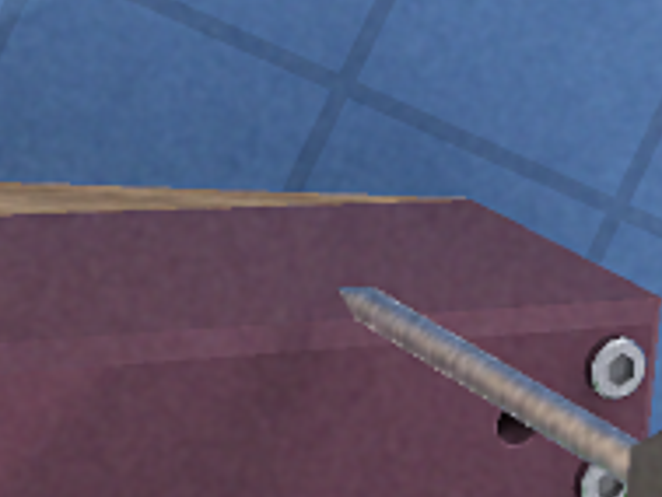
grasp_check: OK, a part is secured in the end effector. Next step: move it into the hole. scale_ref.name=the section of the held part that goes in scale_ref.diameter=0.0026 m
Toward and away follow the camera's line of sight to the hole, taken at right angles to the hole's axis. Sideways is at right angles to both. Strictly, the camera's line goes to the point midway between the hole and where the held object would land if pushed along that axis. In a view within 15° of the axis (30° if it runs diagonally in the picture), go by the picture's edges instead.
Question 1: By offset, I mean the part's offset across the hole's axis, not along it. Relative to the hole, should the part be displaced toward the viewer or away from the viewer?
Away from the viewer

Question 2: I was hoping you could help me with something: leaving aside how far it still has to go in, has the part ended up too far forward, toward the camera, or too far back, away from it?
forward

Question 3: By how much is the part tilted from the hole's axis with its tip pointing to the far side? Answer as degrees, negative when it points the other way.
-9.2

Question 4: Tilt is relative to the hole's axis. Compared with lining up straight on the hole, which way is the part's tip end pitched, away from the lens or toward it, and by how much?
Toward the lens, 9.2°
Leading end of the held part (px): x=340, y=288
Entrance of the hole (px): x=519, y=423
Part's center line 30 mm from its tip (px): x=587, y=436
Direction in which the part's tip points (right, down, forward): [-0.64, -0.16, 0.75]
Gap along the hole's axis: 1.5 mm
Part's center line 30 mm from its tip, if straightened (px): x=524, y=422
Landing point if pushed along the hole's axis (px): x=332, y=283
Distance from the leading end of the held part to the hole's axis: 21.2 mm
